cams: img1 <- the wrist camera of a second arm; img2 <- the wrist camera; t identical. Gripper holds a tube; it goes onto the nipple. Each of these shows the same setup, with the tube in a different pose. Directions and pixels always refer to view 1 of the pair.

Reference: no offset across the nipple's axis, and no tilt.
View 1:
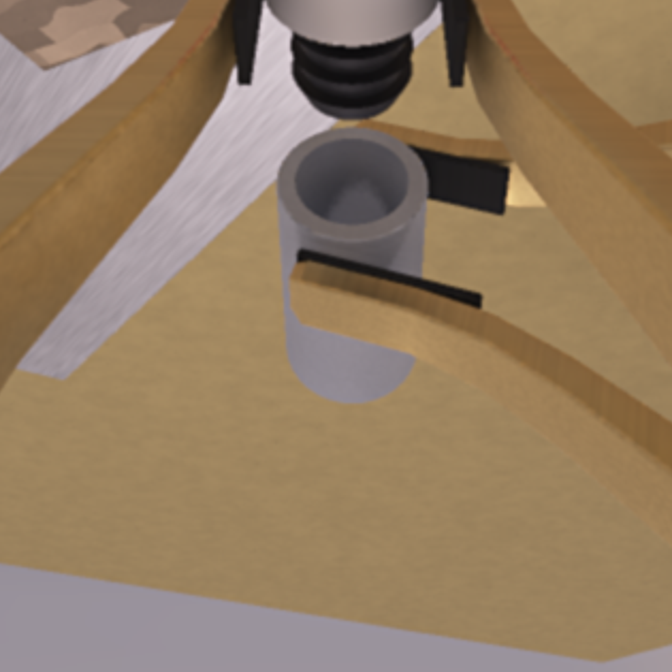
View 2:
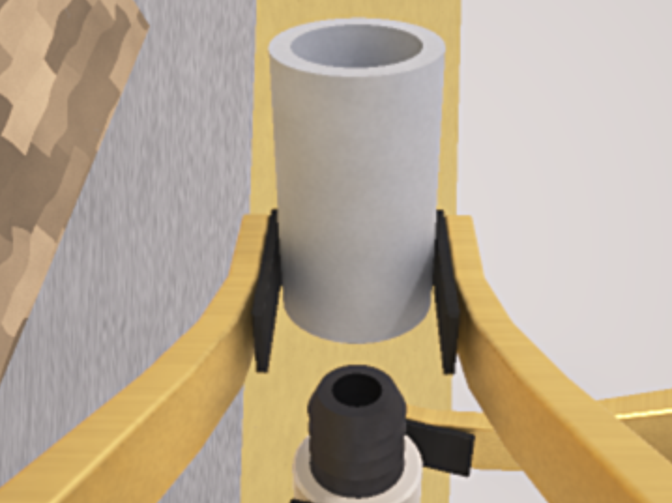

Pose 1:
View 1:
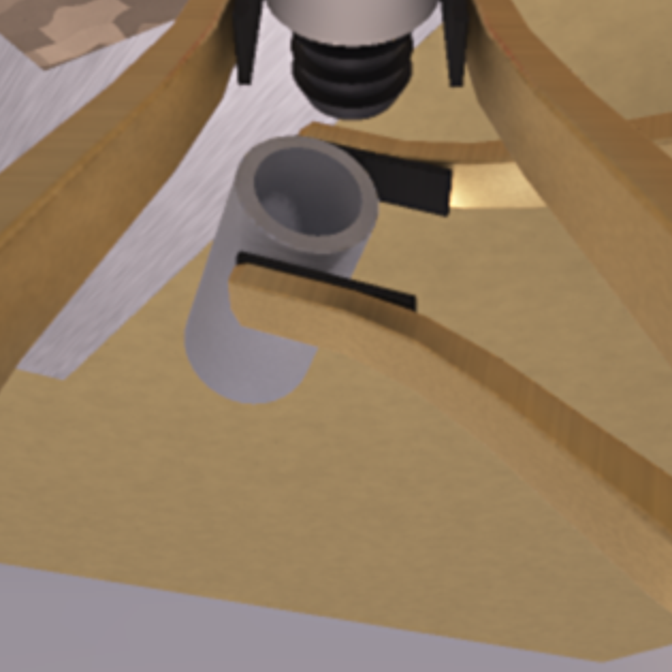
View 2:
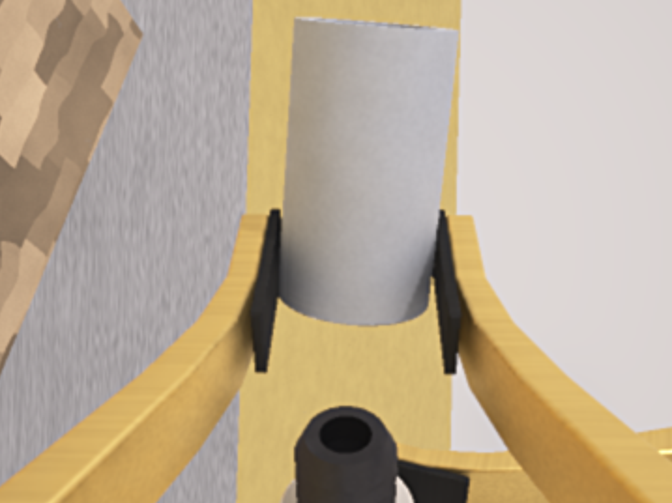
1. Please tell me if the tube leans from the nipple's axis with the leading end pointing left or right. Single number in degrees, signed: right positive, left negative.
17
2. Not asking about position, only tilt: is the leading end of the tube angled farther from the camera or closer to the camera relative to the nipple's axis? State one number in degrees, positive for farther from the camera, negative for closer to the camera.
-1
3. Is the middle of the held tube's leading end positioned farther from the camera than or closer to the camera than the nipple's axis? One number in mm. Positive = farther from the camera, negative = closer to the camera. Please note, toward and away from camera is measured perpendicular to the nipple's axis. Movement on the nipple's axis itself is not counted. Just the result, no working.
1.0

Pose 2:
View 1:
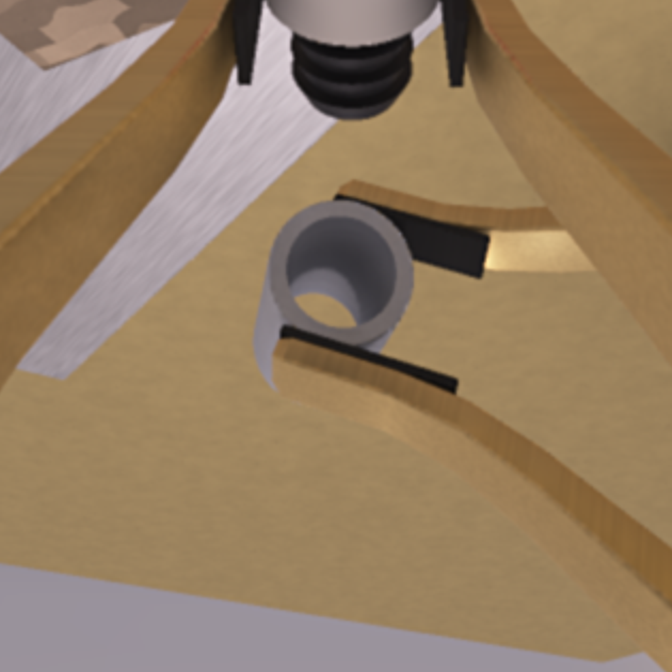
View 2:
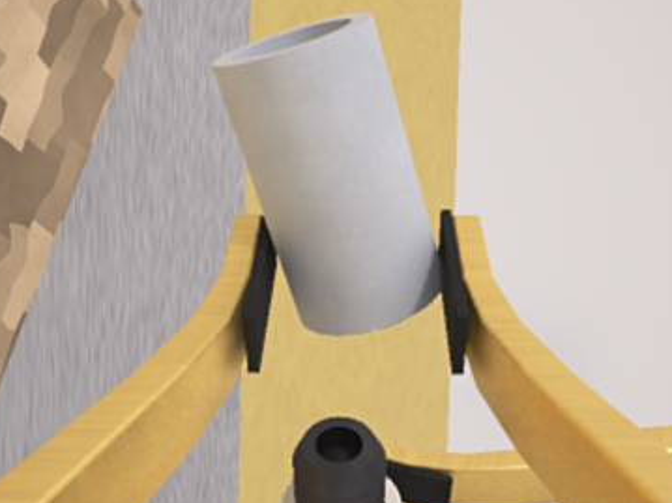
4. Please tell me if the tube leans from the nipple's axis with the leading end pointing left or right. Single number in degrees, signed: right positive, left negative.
8
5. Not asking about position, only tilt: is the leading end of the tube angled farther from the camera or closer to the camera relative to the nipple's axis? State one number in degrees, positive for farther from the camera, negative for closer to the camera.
-20
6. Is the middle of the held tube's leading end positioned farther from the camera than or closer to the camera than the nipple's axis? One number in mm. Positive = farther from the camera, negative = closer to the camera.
-5.2

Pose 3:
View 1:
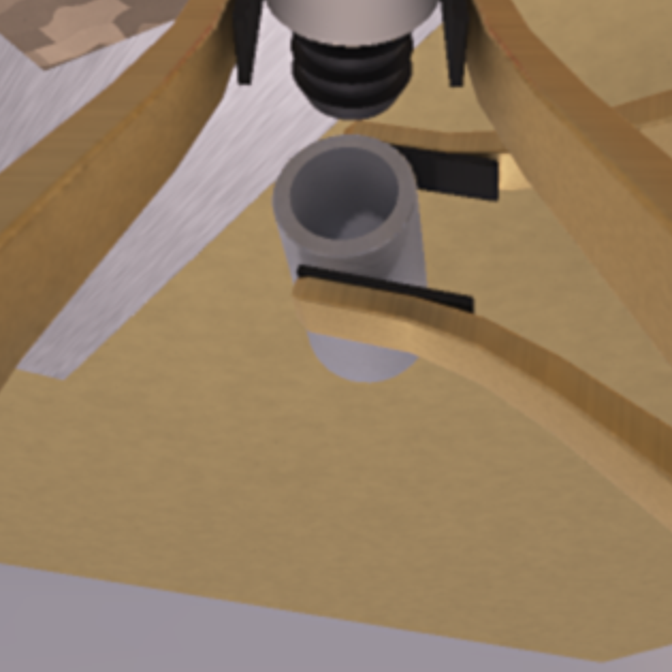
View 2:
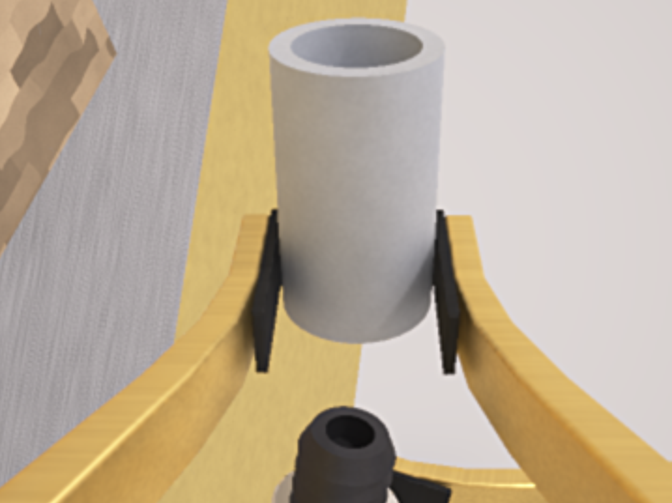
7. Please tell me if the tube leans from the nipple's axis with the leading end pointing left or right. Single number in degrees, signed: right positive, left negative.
-6
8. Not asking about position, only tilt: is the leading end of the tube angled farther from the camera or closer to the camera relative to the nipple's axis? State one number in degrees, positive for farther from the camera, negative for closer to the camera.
-7
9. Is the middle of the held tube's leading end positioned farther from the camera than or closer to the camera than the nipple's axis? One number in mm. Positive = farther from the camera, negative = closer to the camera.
2.9

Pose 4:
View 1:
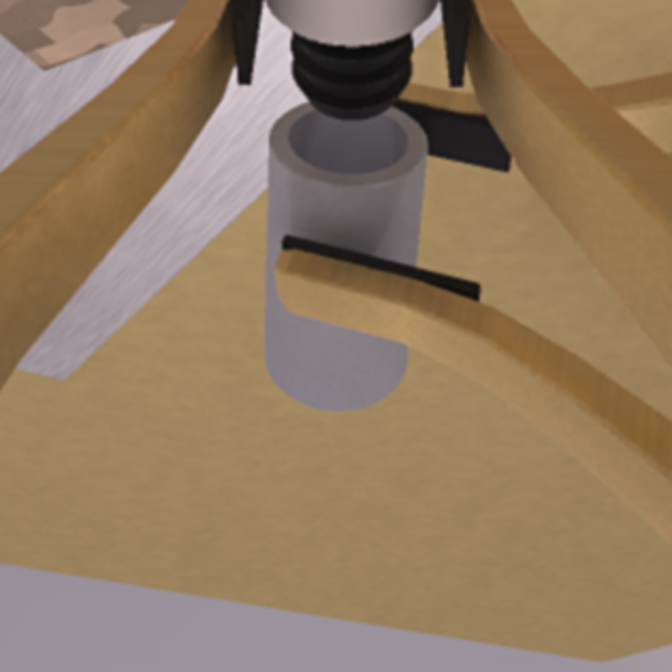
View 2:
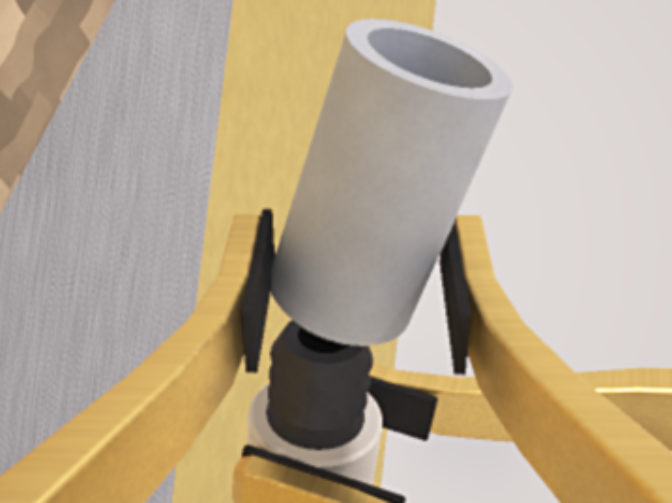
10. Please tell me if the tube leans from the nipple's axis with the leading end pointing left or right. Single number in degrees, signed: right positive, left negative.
3
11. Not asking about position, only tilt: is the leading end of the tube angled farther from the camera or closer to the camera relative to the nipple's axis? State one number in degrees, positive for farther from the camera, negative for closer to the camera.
11
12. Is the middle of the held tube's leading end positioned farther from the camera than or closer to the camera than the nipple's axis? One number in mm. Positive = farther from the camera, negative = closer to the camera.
-1.7

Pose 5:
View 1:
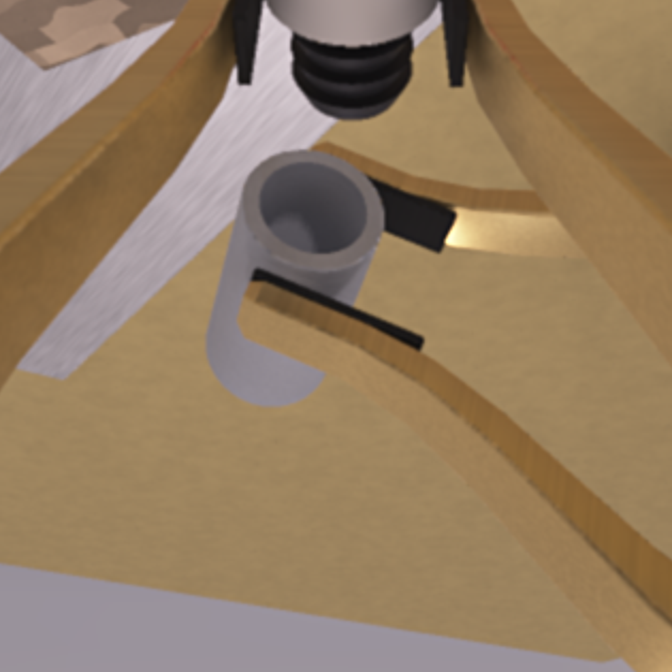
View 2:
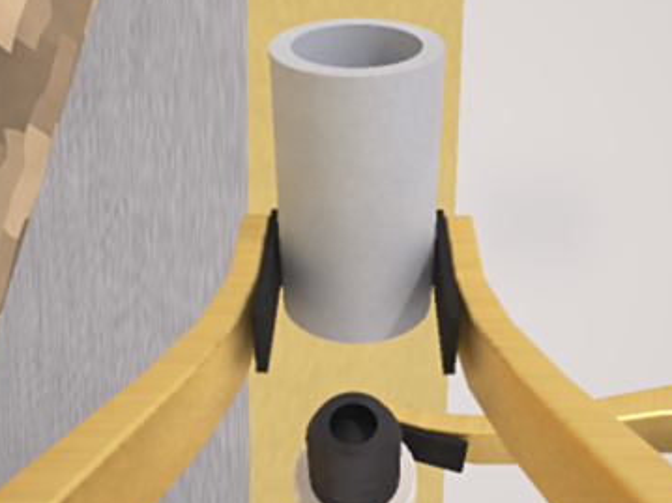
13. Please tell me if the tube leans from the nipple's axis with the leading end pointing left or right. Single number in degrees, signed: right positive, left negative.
13
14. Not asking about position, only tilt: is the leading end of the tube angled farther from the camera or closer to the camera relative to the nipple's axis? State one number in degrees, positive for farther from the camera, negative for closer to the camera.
-4
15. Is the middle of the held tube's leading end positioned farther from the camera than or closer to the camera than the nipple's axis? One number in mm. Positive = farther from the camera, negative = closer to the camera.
1.1
